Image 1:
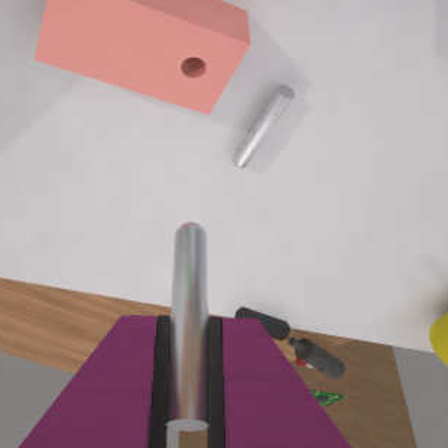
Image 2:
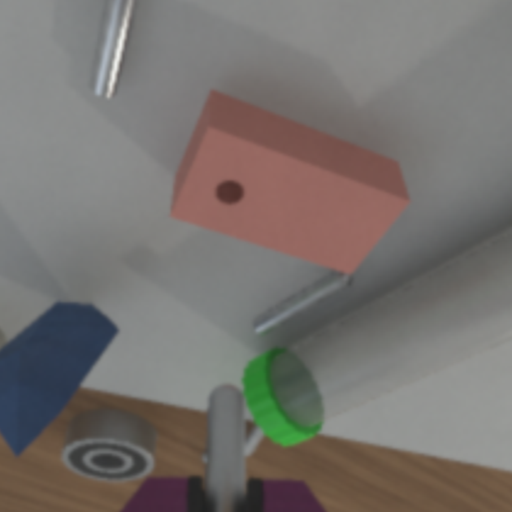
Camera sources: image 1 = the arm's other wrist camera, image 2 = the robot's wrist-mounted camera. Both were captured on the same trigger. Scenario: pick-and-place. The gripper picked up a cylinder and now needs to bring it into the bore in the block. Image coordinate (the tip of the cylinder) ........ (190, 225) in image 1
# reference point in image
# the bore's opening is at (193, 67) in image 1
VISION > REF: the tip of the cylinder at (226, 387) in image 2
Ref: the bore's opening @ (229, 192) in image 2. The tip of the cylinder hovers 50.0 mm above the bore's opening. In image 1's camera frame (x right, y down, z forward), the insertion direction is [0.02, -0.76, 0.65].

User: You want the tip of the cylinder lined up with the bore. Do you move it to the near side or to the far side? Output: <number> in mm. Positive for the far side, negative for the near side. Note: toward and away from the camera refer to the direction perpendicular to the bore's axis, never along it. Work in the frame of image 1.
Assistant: 2
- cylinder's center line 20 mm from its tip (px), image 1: (189, 327)
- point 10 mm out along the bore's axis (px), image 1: (193, 93)
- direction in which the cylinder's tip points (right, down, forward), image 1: [0.02, -0.76, 0.65]
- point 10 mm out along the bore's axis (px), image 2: (229, 222)
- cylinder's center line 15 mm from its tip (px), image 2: (225, 470)
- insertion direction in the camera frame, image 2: [0.02, -0.76, 0.65]
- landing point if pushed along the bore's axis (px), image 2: (229, 200)
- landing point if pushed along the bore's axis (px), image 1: (193, 61)
